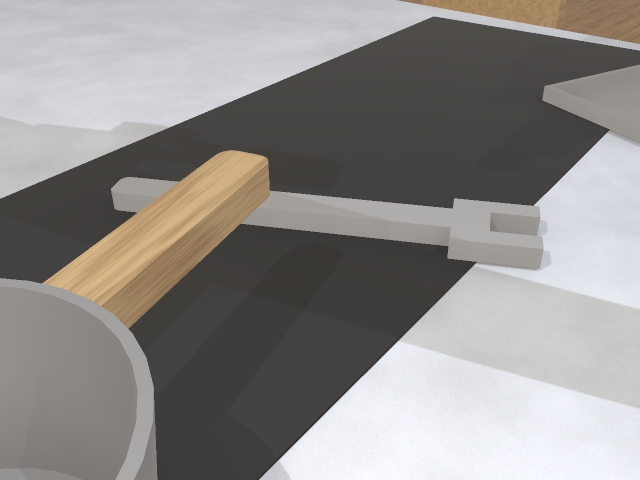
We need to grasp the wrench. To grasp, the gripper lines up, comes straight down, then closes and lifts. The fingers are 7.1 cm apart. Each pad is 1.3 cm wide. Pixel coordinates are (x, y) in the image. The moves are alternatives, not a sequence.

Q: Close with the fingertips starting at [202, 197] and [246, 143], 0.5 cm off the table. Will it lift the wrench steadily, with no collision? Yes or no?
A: No

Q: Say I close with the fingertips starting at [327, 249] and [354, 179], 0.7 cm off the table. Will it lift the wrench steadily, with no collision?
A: Yes

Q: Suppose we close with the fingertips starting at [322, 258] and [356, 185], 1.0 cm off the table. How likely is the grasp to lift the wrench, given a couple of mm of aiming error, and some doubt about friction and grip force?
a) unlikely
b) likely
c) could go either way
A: c

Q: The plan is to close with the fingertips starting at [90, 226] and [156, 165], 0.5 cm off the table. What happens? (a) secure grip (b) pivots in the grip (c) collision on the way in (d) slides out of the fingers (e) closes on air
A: b
